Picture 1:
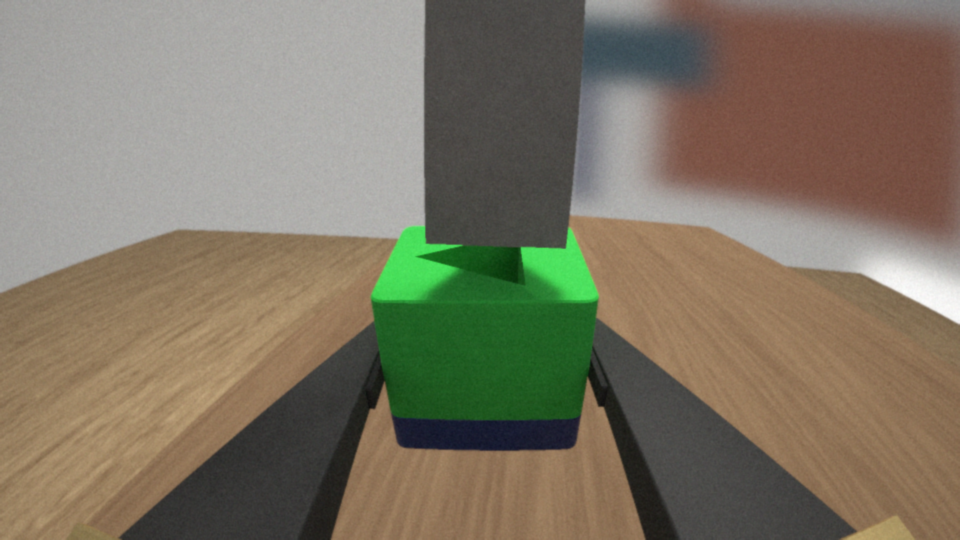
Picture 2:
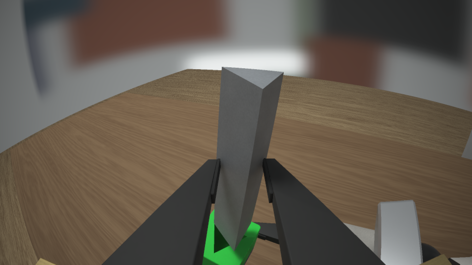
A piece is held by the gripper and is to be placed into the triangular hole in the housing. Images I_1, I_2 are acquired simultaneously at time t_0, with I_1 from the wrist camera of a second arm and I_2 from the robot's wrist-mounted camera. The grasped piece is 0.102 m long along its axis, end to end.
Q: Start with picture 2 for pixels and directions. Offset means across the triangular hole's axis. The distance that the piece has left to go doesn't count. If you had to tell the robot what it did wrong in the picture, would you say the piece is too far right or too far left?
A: I'd say it's too far right.
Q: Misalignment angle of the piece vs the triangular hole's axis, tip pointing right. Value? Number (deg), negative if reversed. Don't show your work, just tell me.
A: -0.4
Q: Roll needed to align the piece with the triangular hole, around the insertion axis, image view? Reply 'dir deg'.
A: cw 30.7
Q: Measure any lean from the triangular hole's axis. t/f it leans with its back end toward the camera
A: false
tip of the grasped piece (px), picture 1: (495, 231)
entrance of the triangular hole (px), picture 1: (485, 256)
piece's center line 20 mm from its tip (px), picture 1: (499, 126)
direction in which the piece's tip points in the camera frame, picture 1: [-0.03, 0.90, 0.43]
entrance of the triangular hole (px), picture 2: (225, 236)
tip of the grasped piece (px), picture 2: (233, 232)
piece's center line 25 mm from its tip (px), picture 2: (236, 209)
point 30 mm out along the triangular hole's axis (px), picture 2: (227, 212)
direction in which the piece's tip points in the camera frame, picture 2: [-0.09, 0.84, 0.54]
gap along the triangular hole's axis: 7.1 mm
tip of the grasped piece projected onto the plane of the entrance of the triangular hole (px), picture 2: (232, 237)
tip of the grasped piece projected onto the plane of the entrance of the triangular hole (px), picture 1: (495, 265)
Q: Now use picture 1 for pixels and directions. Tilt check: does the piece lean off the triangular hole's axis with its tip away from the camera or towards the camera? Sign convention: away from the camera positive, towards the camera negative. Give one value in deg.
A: -0.6
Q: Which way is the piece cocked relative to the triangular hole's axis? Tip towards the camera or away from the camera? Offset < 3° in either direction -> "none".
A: none
